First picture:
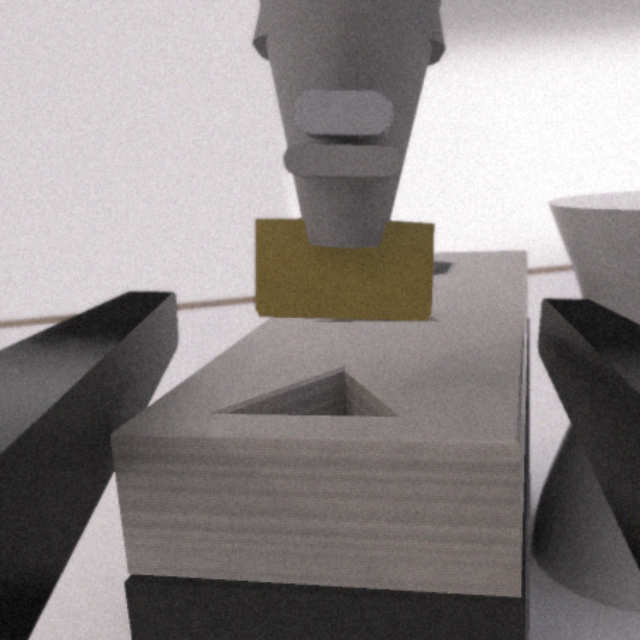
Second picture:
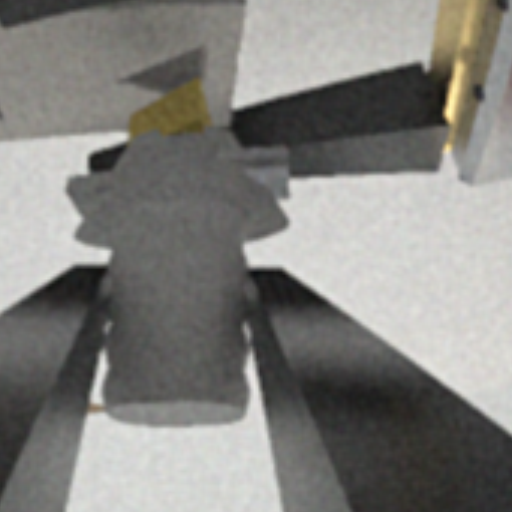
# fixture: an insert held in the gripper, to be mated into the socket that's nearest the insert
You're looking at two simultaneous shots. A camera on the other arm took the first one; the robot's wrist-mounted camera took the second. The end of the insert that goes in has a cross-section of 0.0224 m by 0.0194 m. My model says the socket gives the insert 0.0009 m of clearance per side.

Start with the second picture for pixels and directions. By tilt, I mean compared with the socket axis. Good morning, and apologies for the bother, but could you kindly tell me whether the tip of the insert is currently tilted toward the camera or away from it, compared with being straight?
Away
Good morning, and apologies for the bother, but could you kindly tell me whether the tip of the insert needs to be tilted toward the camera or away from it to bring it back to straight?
Toward
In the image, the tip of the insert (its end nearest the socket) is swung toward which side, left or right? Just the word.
right
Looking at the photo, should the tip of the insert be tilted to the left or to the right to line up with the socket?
To the left.
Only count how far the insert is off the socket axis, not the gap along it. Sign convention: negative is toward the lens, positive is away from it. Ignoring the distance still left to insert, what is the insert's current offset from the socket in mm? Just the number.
-4.1
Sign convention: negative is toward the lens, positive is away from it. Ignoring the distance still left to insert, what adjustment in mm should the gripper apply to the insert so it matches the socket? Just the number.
4.1
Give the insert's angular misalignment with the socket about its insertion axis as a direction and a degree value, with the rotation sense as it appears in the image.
anticlockwise 11 deg
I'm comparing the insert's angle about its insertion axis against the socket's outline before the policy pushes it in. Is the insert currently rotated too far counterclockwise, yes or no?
Yes.
